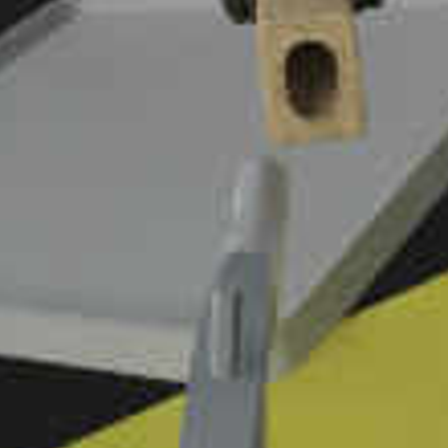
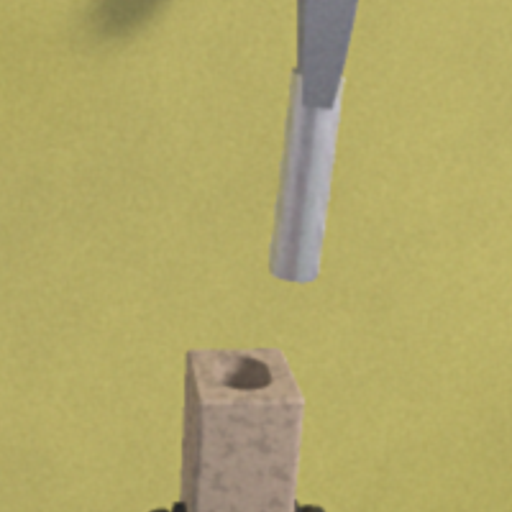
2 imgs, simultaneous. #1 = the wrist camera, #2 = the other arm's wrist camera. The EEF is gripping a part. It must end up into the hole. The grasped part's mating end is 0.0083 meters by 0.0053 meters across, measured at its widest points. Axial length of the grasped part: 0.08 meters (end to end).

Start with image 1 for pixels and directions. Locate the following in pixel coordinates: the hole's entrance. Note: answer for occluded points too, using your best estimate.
[312, 80]
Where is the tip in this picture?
[264, 194]
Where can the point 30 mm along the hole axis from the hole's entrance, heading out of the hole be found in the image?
[321, 229]
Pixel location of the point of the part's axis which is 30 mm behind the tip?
[237, 378]
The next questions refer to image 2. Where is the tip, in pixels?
[292, 270]
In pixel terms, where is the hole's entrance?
[242, 372]
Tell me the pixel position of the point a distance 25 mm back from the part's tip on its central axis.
[321, 39]
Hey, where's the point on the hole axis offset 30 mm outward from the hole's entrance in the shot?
[255, 82]
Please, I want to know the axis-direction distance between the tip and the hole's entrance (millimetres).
9 mm
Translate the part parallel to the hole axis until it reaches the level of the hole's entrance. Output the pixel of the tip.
[287, 345]
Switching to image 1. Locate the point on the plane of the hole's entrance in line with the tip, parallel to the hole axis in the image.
[264, 152]
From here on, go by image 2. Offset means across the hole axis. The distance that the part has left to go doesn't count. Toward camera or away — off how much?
8 mm away from the camera.
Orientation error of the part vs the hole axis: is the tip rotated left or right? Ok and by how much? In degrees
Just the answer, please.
Left, 4 deg
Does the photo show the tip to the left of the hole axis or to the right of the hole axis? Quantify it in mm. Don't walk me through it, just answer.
Right, 5 mm
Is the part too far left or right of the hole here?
right
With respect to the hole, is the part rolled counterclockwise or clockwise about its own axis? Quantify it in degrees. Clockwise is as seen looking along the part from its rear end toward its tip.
Clockwise, 8 deg
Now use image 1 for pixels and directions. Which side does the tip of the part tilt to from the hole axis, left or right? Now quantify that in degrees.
Right, 4 deg
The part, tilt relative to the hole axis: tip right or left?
Right
